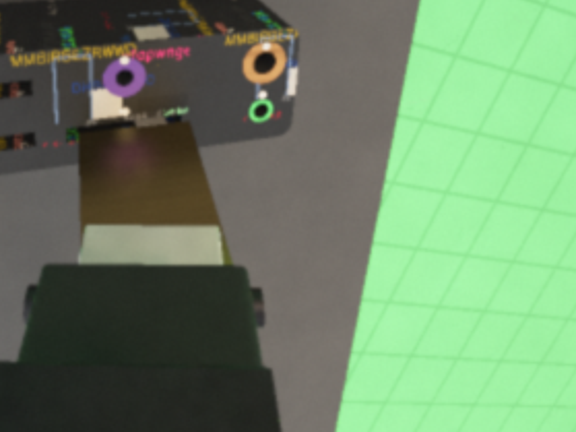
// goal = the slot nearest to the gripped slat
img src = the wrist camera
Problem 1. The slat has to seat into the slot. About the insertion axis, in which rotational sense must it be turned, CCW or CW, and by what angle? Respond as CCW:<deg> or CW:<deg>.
CW:3.3

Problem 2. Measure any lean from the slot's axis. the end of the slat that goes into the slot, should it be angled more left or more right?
left

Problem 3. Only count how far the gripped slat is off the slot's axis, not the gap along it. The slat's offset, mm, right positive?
2.0 mm

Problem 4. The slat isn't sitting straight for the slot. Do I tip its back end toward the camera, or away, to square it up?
Toward
